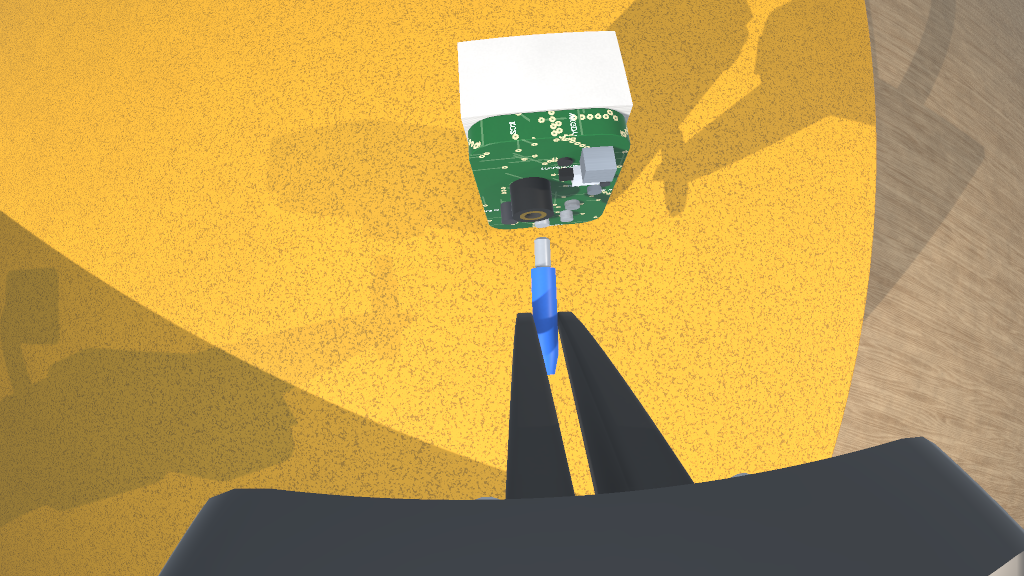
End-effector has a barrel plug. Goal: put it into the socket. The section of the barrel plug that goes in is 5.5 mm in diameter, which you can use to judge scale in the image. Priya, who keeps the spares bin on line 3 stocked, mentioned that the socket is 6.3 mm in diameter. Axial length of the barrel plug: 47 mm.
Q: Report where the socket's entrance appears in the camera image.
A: (533, 215)
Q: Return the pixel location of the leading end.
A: (541, 238)
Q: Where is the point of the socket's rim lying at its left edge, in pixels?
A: (524, 216)
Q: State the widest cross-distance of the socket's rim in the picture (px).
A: 17 px
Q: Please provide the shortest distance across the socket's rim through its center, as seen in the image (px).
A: 5 px
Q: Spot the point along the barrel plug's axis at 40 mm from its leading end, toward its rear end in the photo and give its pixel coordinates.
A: (546, 353)
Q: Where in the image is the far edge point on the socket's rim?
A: (533, 218)
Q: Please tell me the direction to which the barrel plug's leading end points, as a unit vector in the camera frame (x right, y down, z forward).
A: [-0.03, -0.99, 0.13]
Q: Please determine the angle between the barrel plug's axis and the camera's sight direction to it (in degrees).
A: 77.1°
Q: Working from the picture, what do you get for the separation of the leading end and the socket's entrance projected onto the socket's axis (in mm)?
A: 9.7 mm
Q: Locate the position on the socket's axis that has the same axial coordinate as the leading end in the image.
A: (535, 241)
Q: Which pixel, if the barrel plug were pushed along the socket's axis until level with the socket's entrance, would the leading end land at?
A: (539, 212)
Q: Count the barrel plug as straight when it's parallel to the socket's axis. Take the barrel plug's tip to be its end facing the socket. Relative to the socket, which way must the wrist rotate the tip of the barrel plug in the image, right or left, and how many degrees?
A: Left, 3.3 degrees
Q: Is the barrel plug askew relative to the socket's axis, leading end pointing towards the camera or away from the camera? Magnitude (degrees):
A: towards, 2.8°
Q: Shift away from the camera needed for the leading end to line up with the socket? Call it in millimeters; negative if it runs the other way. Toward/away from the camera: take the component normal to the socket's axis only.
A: 3.2
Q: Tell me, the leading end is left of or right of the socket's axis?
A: right
